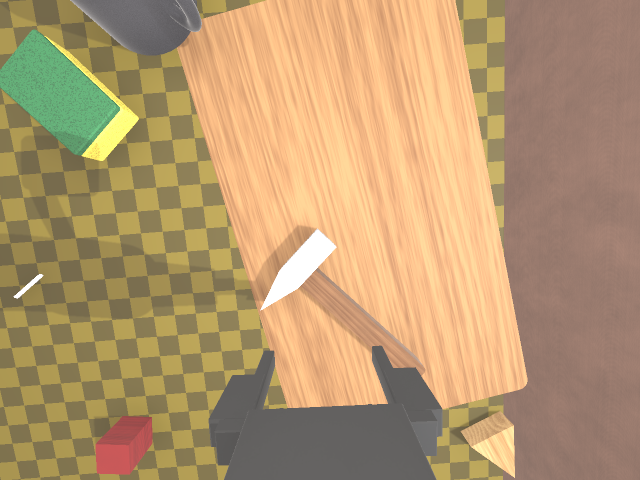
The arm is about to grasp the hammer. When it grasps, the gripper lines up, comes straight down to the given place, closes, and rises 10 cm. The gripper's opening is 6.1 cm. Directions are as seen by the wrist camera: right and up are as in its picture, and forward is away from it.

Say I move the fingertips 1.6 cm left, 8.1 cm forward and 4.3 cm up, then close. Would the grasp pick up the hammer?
Yes.
